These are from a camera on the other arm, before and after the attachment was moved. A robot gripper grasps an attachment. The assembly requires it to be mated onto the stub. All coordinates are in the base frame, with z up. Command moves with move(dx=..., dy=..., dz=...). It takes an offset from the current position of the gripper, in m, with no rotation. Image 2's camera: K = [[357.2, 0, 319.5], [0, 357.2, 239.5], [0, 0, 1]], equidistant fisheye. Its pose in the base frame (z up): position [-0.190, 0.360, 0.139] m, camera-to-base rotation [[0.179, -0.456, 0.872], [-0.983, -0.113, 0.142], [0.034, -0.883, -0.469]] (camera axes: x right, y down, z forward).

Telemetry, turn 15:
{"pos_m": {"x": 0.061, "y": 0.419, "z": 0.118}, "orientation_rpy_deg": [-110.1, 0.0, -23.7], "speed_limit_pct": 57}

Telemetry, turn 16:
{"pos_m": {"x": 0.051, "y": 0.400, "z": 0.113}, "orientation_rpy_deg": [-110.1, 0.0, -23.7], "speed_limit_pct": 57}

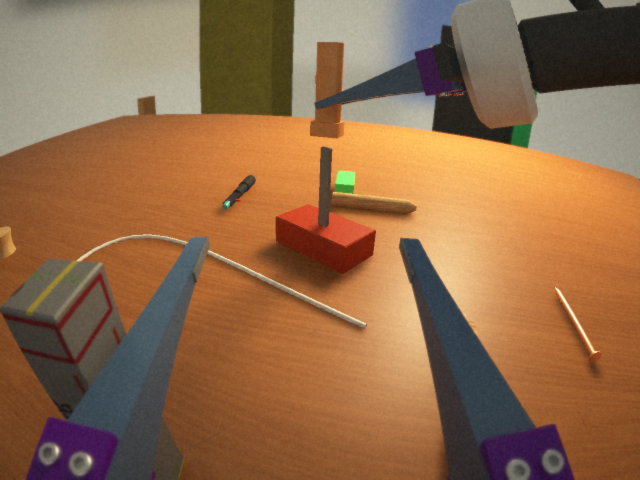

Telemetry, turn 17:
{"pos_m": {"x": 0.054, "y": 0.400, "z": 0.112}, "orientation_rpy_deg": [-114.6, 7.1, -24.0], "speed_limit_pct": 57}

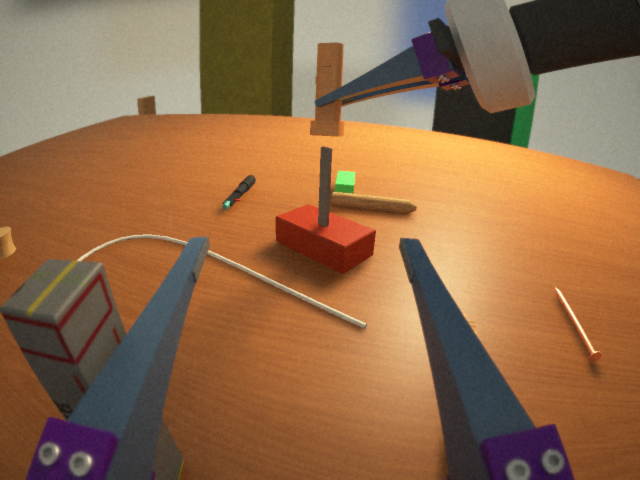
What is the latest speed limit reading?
57%
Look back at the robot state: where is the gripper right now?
{"x": 0.054, "y": 0.400, "z": 0.112}
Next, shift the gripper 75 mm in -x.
move(dx=-0.075, dy=0.000, dz=0.000)
